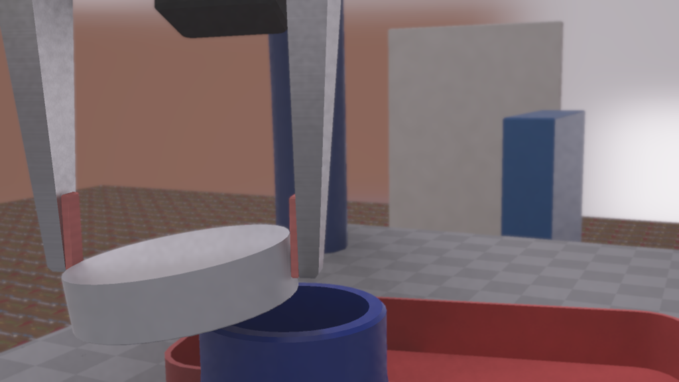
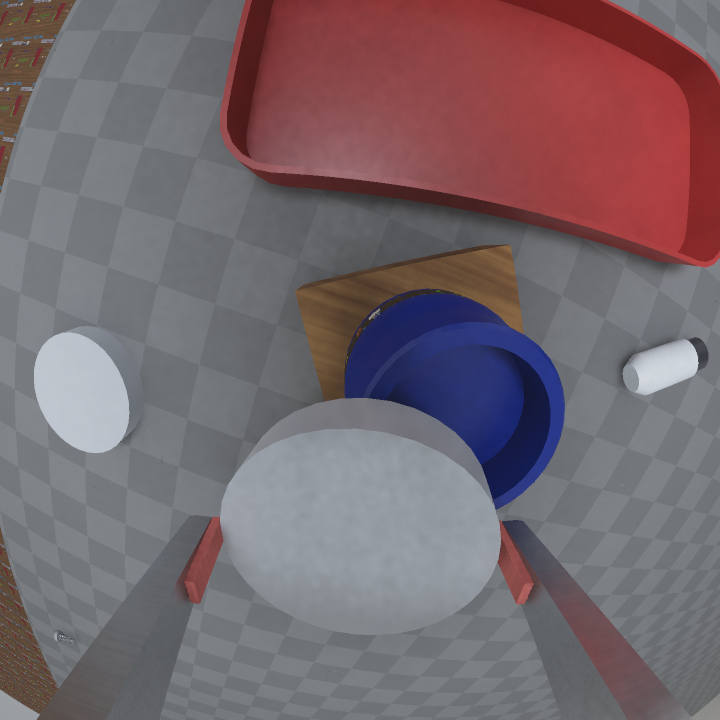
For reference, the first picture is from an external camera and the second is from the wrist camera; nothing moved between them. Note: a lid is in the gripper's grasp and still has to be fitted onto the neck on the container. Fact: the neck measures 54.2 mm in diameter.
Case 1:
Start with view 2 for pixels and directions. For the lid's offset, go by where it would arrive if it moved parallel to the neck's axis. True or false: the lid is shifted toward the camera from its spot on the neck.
False
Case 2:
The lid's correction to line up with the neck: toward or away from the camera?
Toward
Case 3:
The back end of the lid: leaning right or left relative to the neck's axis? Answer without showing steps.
left
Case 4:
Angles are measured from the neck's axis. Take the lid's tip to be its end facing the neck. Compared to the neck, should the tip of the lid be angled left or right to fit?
Left.
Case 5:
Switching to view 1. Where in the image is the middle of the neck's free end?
(292, 306)
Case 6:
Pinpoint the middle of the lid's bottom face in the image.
(189, 304)
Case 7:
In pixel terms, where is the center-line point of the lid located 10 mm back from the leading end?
(182, 268)
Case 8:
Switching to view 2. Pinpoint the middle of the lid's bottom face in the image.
(363, 513)
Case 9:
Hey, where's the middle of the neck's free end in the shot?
(468, 435)
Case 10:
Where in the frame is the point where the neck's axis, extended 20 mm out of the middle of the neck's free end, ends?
(495, 479)
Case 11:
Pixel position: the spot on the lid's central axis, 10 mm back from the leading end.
(358, 540)
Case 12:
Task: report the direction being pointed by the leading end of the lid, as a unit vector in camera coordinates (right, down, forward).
[0.11, -0.27, 0.96]
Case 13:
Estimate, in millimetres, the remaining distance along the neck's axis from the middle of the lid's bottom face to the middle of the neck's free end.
6 mm
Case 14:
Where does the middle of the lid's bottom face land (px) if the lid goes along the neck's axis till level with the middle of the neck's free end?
(362, 499)
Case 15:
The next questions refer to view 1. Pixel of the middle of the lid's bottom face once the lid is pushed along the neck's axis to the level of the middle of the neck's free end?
(189, 324)
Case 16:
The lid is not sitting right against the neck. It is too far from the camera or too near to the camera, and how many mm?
Too near to the camera, by 11 mm.
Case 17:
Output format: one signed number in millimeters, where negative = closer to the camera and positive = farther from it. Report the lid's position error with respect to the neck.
-11
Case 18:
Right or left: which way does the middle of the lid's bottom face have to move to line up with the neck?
right
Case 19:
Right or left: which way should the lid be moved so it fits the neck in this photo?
right
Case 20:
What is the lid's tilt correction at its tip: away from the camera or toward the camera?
The tip needs 2° away from the camera.
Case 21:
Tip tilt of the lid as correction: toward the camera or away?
As correction, the tip should be tilted 2° away from the camera.
